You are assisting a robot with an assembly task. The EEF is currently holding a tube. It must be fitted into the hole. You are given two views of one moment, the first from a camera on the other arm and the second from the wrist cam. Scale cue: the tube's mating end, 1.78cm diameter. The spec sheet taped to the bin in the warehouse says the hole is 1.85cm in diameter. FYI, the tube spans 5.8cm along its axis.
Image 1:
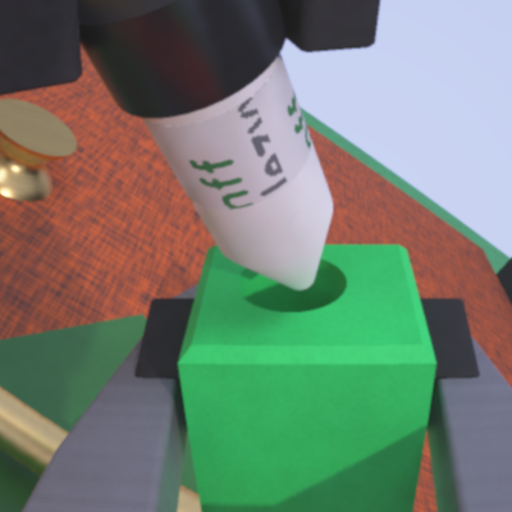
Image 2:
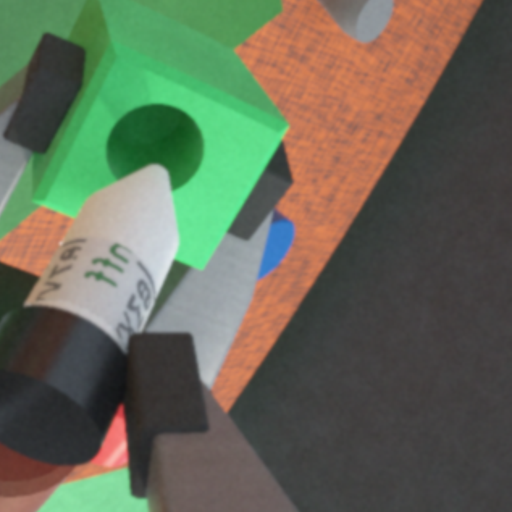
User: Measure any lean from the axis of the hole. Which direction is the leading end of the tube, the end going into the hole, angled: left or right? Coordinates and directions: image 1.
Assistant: right
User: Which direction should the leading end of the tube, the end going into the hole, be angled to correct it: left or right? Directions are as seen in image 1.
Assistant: left
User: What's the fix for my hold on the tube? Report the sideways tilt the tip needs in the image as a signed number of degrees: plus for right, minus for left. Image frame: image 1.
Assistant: -15°
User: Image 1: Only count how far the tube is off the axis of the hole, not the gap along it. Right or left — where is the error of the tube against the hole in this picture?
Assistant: Right
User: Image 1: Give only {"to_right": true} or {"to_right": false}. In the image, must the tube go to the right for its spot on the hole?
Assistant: {"to_right": false}
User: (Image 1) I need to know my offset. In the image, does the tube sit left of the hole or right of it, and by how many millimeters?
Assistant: Right of it, 1.6 mm
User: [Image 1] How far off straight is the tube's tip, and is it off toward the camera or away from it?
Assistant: 24°, away from the camera
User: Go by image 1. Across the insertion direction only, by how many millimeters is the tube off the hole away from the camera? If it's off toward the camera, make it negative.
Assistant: -3.4 mm
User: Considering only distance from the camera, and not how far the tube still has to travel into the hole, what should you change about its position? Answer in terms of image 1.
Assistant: Move it farther from the camera
